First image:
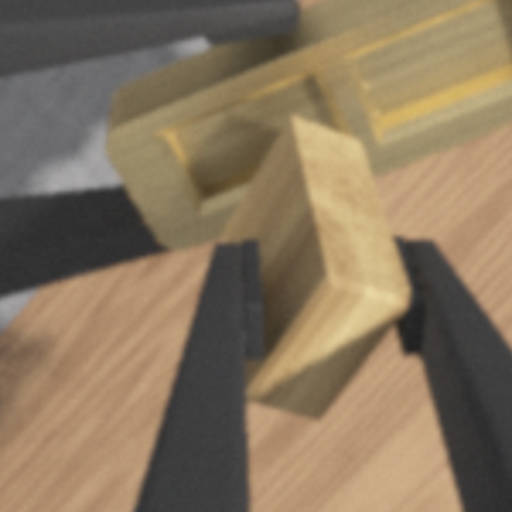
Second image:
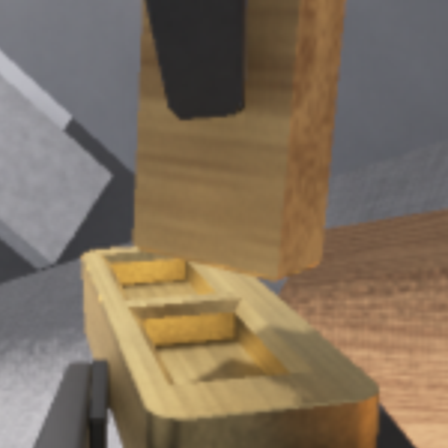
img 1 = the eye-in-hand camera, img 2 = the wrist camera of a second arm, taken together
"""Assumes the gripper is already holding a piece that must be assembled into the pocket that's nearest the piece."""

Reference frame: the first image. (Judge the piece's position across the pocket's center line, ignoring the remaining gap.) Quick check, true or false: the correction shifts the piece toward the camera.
True
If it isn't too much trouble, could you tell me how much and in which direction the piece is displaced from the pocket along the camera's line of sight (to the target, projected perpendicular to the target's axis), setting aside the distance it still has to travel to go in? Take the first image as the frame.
2 mm away from the camera
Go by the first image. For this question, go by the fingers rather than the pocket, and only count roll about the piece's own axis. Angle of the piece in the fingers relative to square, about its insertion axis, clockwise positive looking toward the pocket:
+26°
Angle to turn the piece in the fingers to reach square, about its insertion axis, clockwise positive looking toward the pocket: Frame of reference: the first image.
-26°
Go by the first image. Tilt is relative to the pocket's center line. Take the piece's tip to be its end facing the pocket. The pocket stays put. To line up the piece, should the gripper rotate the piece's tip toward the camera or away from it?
Rotate the tip 4° away from the camera.
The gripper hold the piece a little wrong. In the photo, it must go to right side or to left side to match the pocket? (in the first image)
Left side
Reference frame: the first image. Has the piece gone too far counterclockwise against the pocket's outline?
Yes
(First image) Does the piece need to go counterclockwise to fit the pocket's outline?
No
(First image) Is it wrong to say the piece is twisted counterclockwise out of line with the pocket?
No
